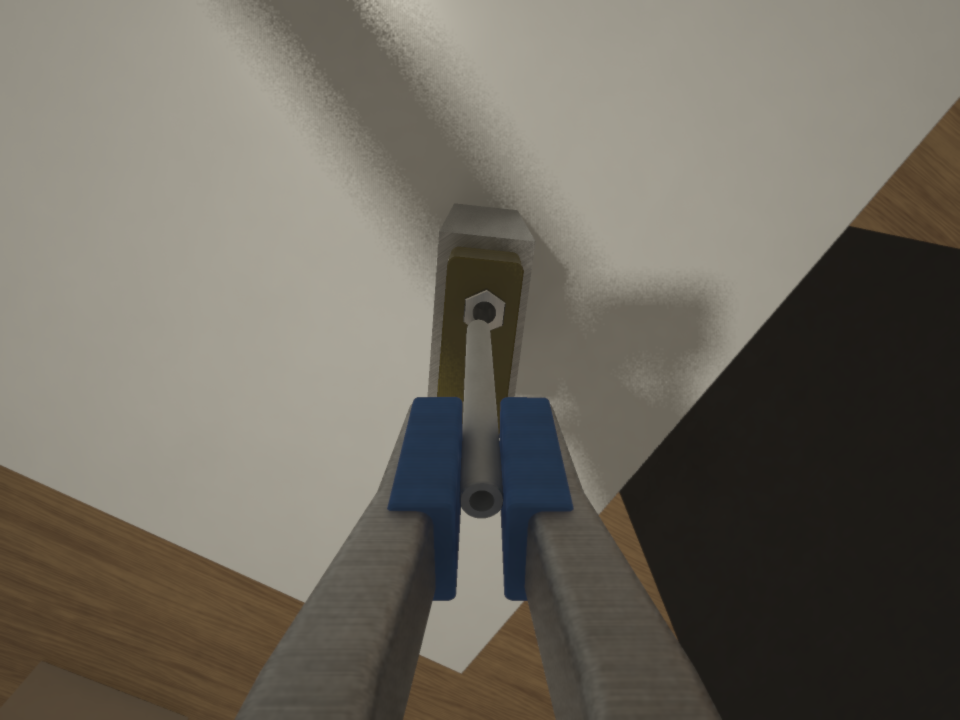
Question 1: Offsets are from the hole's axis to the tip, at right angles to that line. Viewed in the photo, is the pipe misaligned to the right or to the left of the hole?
Left

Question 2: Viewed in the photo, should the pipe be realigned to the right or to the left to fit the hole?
Right

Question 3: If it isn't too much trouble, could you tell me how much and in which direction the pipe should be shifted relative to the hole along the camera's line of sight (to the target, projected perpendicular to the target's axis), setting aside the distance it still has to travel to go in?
3.6 mm toward the camera

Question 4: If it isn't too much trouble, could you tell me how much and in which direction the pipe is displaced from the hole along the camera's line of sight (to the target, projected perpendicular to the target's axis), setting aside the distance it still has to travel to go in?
3.6 mm away from the camera

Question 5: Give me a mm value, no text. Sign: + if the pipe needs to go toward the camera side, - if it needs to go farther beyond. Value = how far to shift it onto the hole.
3.6
